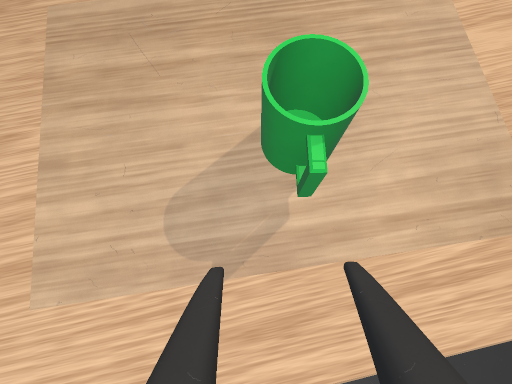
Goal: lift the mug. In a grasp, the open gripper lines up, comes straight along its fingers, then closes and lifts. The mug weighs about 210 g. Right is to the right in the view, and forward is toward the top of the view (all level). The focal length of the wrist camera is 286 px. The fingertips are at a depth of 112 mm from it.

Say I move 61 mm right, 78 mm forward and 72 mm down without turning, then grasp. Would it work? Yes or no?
No
